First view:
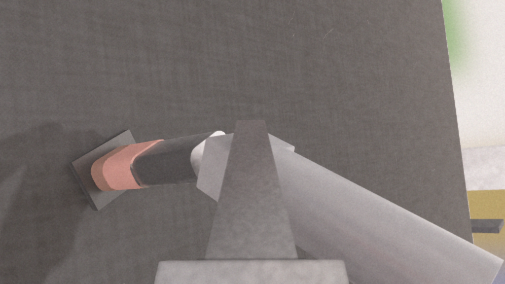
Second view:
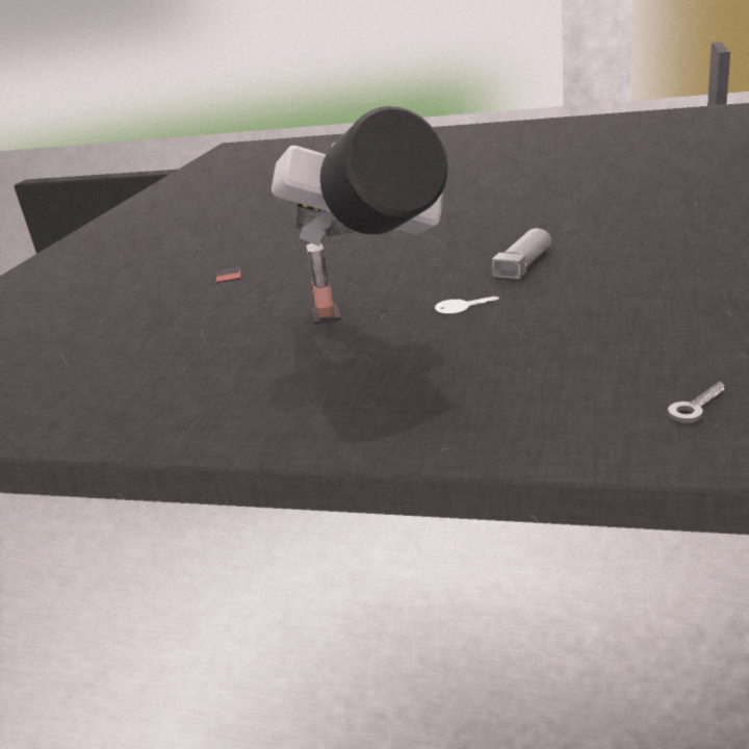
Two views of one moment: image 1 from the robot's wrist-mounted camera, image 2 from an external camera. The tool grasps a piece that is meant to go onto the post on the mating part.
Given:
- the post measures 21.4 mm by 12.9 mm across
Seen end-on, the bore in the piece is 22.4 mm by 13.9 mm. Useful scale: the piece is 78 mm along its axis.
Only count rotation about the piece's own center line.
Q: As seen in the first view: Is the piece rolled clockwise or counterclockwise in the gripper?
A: clockwise

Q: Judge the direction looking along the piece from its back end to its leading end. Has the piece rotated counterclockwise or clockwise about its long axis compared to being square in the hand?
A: clockwise

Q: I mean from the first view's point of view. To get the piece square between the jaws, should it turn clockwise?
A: no

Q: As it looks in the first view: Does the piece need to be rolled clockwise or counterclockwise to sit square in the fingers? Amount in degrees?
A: 18.9° counterclockwise
